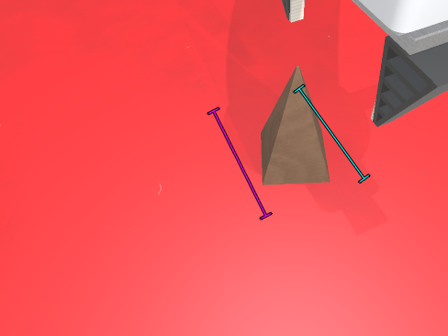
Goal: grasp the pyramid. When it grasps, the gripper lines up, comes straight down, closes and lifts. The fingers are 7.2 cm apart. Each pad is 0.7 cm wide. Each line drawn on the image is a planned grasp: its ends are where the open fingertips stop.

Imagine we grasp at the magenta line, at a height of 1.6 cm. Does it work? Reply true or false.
false
